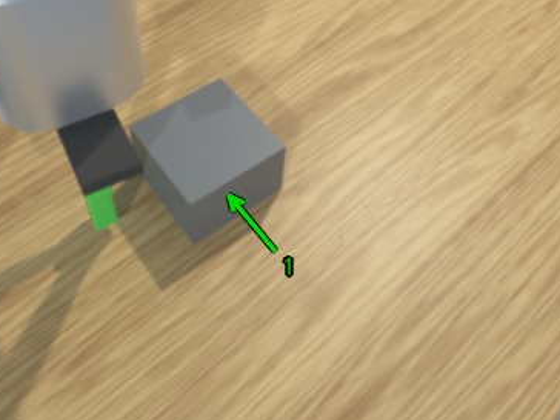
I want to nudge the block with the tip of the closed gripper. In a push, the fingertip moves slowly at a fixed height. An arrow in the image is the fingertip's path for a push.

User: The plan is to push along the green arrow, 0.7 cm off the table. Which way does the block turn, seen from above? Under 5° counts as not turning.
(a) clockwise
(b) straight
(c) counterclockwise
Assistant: b

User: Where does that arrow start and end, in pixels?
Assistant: From [274, 249] to [230, 196]
